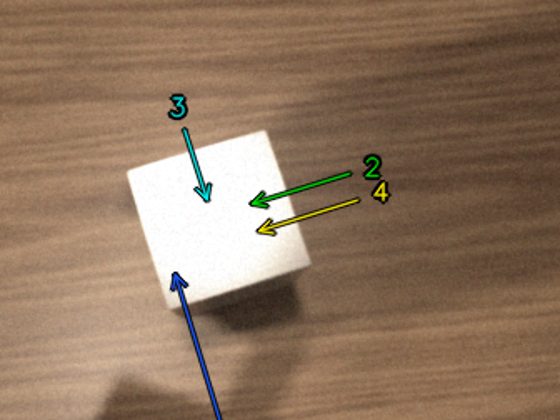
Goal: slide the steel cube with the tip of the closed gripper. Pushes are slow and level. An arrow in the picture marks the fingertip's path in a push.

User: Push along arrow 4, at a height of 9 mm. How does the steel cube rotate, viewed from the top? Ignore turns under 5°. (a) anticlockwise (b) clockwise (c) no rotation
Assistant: c

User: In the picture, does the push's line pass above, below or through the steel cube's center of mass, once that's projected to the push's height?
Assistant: Through it

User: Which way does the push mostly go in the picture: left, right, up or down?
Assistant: left

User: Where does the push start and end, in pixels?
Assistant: From (357, 200) to (259, 230)
